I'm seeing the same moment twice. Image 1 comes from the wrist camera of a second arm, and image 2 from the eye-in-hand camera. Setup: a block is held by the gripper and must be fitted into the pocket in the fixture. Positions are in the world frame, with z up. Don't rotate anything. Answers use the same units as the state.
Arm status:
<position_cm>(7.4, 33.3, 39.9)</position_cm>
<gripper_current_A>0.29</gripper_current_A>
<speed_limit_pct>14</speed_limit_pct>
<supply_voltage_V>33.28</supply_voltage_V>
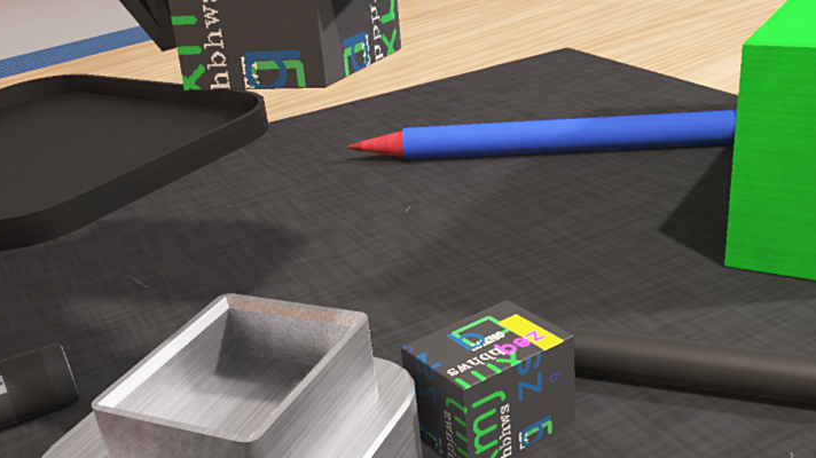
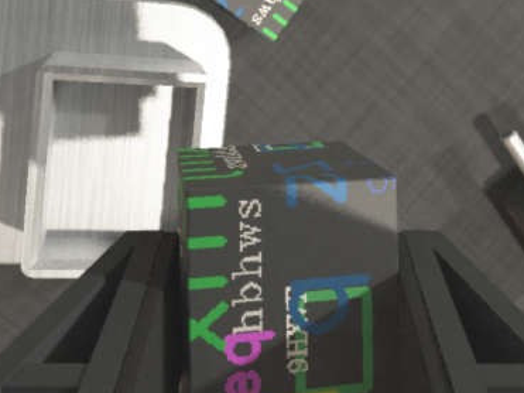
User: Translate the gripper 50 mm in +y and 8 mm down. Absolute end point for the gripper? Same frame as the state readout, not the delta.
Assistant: (7.4, 38.3, 39.1)
